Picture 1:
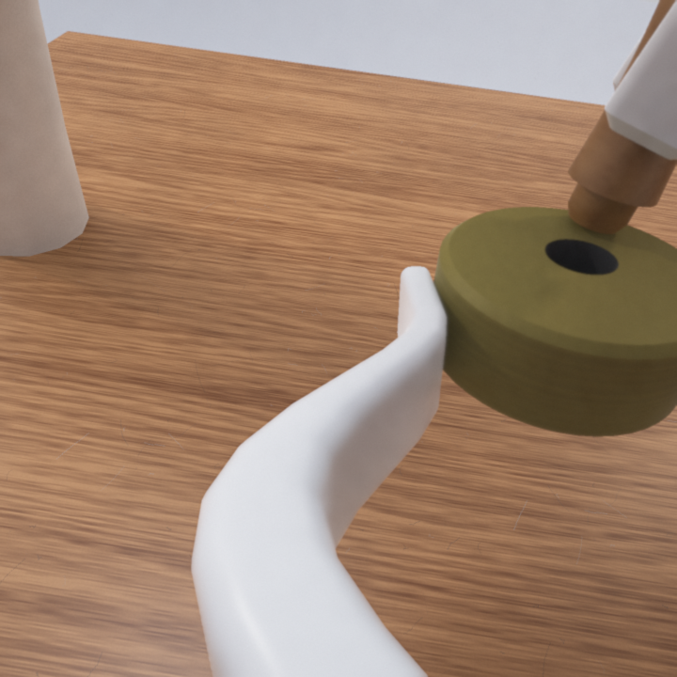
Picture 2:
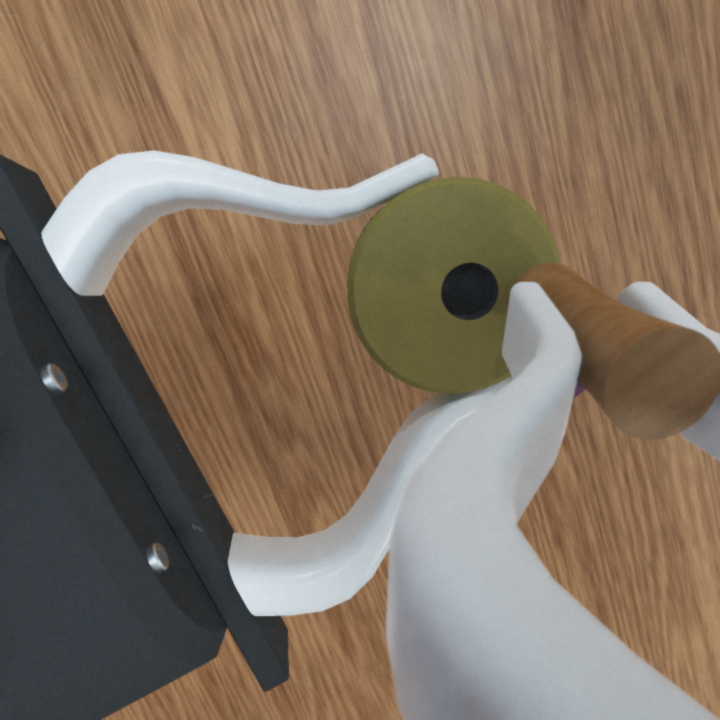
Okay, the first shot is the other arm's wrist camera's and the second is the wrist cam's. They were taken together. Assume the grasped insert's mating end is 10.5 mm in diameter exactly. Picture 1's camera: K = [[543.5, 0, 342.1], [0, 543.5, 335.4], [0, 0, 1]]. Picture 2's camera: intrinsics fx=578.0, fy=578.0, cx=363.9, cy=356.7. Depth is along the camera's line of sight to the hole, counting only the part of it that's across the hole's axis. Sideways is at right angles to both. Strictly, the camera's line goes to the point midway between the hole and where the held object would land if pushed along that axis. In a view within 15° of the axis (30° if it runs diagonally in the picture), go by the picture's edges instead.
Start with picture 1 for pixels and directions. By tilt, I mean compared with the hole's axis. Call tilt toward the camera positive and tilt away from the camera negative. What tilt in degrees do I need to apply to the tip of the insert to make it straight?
-5°

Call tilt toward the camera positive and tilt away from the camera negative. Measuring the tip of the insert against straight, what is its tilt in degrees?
+5°

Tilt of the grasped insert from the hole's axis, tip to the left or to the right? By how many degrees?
left, 8°

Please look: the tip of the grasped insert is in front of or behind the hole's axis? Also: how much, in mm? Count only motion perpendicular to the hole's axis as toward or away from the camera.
behind, 12.2 mm
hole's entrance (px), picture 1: (581, 256)
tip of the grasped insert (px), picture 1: (592, 221)
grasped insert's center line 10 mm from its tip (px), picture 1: (622, 166)
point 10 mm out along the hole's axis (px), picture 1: (603, 197)
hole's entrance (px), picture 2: (469, 291)
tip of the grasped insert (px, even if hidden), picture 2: (533, 294)
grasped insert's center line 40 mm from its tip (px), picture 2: (644, 372)
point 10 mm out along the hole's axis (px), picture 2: (480, 297)
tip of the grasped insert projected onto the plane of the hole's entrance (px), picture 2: (531, 293)
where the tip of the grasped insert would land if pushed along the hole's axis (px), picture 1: (590, 226)
